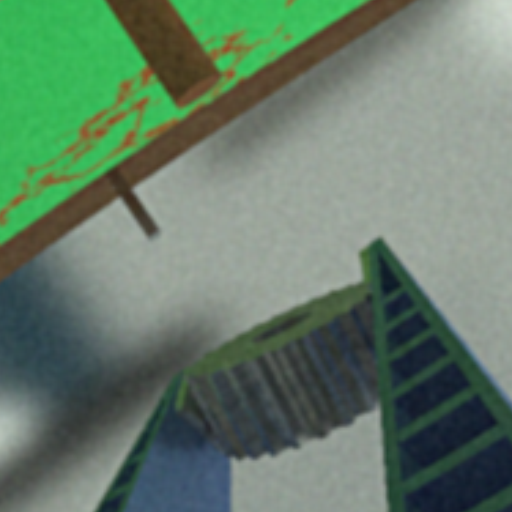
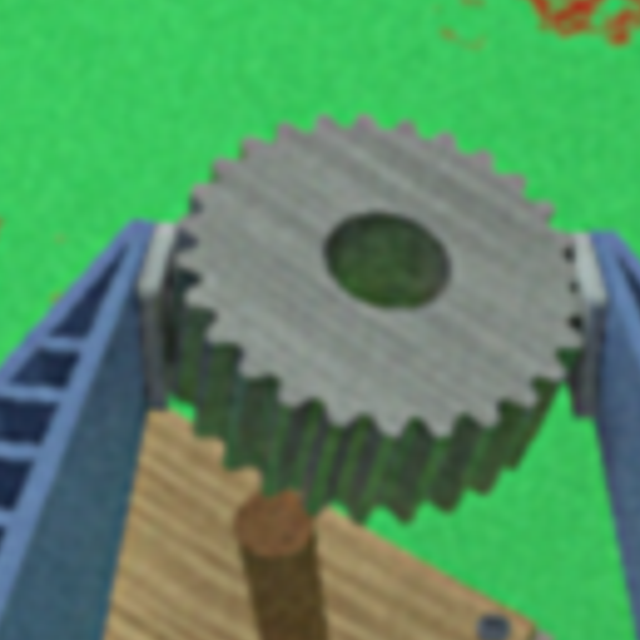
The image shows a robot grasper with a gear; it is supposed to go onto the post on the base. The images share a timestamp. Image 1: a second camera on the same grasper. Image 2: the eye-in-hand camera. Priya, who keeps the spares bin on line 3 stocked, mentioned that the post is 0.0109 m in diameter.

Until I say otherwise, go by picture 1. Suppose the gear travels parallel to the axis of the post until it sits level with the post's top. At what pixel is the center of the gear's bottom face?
(140, 130)
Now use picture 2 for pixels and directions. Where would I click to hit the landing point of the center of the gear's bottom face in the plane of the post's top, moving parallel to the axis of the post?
(368, 556)
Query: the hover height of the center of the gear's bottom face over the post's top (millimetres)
45.2 mm
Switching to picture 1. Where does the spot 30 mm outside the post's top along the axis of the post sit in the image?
(291, 217)
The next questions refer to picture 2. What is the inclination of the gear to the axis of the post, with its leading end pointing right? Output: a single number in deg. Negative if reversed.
-11.2
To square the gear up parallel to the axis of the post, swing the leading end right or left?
Right
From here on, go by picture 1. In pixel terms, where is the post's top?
(199, 90)
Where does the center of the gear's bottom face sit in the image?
(282, 327)
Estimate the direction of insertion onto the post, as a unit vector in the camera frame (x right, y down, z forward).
[-0.60, -0.80, 0.07]
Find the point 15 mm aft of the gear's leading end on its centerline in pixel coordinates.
(318, 397)
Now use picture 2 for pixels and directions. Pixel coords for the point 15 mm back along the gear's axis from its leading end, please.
(384, 269)
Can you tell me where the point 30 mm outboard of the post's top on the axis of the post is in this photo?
(254, 398)
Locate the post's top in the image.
(274, 522)
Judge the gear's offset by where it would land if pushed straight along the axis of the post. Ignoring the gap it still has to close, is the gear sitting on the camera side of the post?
Yes
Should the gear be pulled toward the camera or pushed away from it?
pushed
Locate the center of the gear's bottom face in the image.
(358, 358)
